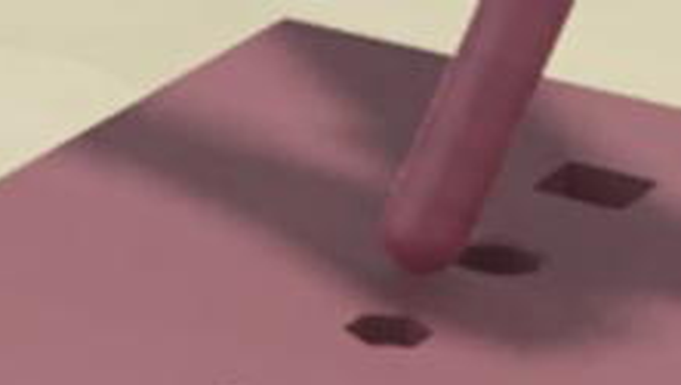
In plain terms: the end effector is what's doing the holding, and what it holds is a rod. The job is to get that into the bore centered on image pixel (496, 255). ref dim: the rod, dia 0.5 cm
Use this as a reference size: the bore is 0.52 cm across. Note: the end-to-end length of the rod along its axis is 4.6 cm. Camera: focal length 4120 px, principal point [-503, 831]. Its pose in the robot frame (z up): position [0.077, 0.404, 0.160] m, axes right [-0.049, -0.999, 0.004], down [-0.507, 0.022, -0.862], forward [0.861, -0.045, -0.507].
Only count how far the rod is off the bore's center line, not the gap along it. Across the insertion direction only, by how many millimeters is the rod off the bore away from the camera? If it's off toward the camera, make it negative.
-4.5 mm

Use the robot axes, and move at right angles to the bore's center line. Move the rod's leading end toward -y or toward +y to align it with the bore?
-y

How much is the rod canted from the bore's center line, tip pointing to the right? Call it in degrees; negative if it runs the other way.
-17

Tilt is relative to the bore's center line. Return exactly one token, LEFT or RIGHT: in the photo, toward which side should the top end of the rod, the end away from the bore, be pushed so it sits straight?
LEFT

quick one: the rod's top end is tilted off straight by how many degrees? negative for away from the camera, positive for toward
-16°

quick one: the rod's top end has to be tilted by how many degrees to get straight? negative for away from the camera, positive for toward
+16°

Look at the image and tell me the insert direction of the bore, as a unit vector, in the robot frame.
[0.00, 0.00, -1.00]

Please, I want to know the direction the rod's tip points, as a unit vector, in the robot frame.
[-0.18, 0.36, -0.92]
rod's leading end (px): [406, 269]
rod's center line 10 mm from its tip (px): [481, 104]
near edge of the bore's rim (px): [494, 272]
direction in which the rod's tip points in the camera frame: [-0.35, 0.89, 0.30]
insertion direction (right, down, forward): [0.00, 0.86, 0.51]
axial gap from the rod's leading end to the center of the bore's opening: 0.4 mm
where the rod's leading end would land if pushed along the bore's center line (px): [406, 276]
